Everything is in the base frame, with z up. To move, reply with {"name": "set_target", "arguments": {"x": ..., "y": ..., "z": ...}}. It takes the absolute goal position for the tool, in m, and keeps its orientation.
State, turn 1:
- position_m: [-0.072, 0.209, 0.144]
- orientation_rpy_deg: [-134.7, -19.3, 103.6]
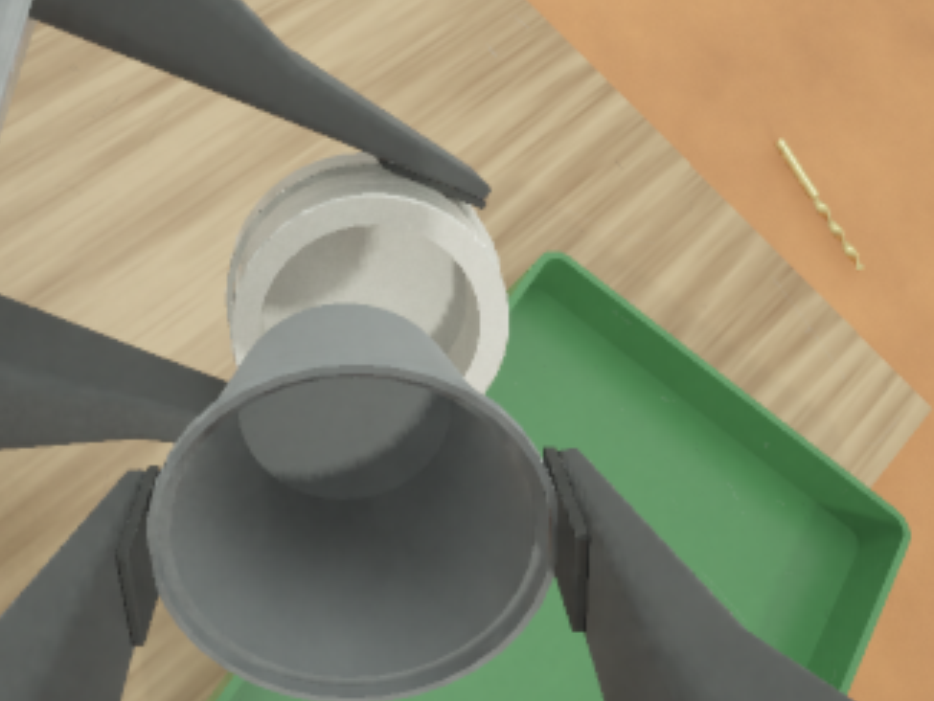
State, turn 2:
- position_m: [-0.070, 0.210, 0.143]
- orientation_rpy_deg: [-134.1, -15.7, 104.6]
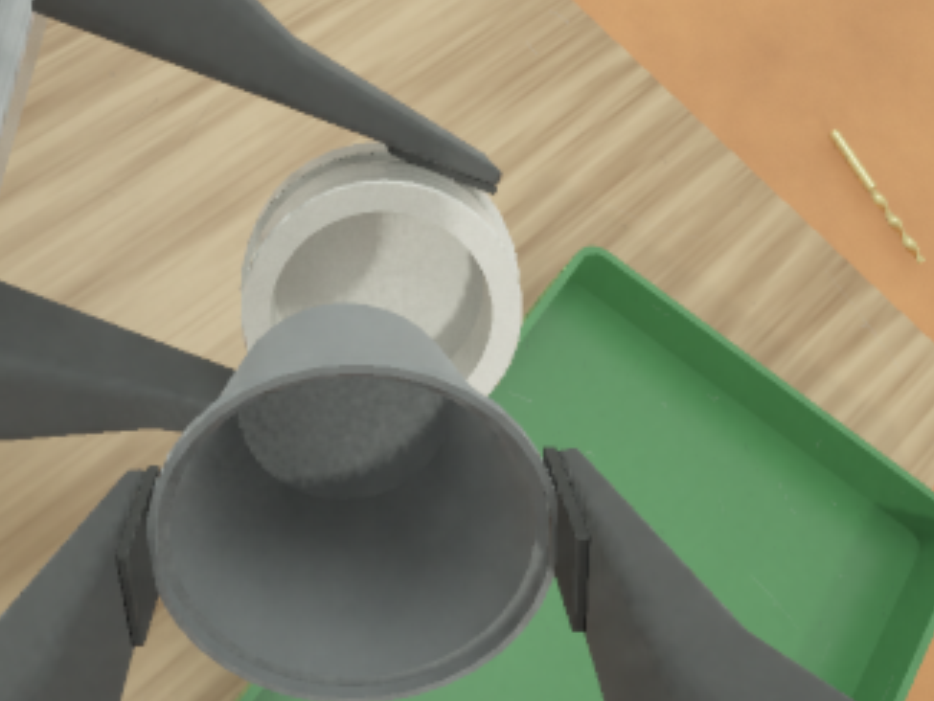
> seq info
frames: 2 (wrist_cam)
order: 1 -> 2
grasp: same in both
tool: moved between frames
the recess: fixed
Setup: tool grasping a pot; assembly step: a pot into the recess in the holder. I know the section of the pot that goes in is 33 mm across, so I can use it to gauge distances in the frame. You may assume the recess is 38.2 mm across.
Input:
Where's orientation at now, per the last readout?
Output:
[-134.1, -15.7, 104.6]
